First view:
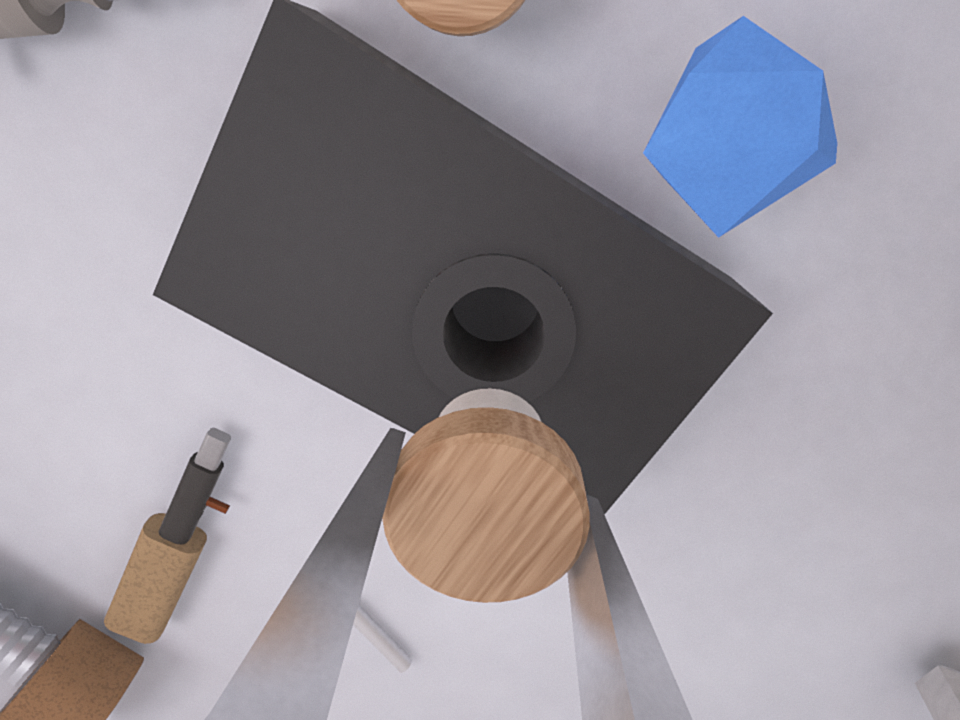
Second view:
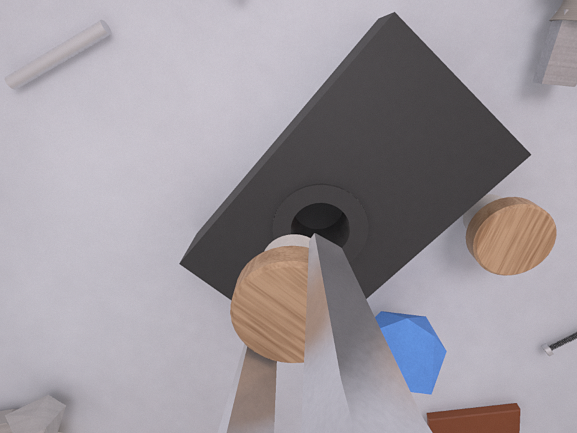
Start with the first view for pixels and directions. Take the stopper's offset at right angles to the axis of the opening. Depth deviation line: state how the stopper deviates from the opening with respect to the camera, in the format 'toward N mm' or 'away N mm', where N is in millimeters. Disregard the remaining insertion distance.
away 8.8 mm
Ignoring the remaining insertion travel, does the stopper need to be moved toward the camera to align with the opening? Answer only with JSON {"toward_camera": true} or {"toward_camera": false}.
{"toward_camera": true}
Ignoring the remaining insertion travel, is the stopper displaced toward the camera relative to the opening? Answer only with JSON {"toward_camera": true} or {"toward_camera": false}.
{"toward_camera": false}
